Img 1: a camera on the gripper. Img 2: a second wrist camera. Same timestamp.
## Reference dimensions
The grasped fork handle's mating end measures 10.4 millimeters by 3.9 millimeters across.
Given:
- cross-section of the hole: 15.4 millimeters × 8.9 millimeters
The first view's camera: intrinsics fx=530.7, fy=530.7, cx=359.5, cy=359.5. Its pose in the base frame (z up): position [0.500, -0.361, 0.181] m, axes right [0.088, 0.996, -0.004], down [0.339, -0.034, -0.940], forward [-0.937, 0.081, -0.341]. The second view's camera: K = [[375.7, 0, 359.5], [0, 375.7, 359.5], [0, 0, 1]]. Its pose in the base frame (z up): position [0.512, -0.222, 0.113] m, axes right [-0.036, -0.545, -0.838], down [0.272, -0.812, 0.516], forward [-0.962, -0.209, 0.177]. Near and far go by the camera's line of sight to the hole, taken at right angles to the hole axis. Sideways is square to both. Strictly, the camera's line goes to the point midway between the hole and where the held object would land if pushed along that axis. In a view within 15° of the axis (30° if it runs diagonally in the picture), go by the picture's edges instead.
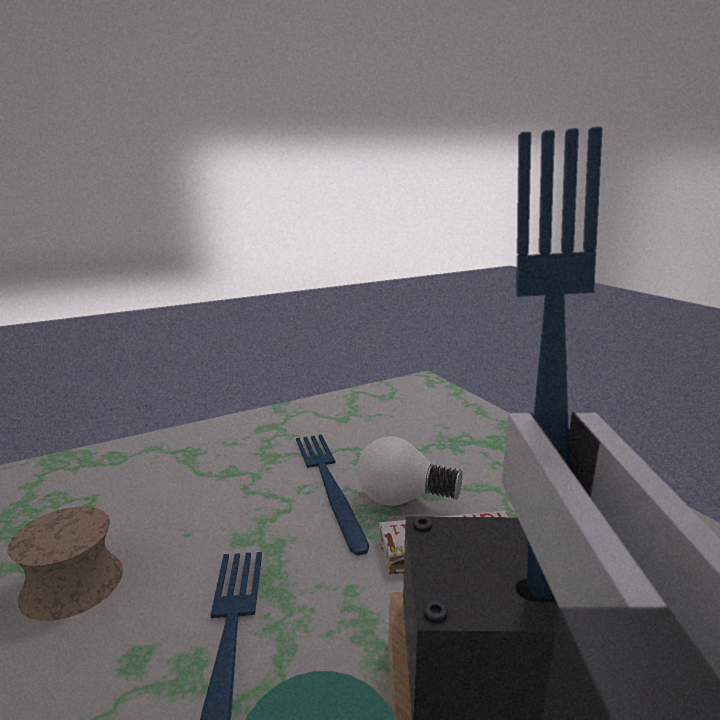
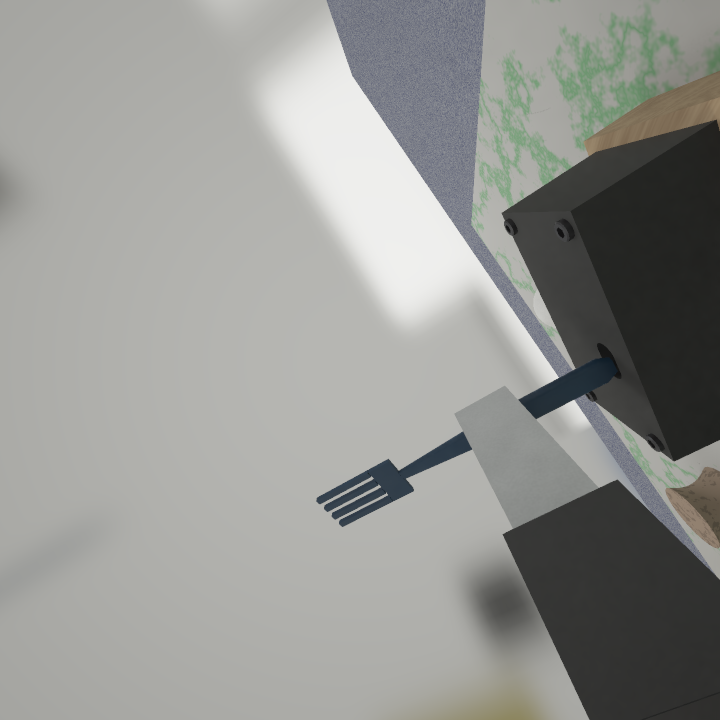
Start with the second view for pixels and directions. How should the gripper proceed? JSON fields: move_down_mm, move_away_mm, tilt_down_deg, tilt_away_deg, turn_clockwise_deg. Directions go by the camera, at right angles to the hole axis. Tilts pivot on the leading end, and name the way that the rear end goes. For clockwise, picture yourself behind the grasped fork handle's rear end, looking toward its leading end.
{"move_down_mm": -1.6, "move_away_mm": 2.2, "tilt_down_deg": 1, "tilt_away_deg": -6, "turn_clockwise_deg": -1}
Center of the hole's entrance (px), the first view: (542, 590)
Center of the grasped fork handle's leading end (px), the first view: (544, 596)
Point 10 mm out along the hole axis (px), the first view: (545, 562)
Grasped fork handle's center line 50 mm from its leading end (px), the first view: (550, 434)
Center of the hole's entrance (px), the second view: (609, 361)
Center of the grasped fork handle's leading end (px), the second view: (613, 364)
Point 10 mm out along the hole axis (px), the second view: (582, 375)
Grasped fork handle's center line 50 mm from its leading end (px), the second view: (482, 432)
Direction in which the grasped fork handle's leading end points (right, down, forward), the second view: [0.80, -0.52, -0.28]
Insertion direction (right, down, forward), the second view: [0.84, -0.52, -0.18]
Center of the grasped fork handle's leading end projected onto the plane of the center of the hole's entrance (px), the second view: (614, 363)
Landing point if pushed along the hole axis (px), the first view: (544, 597)
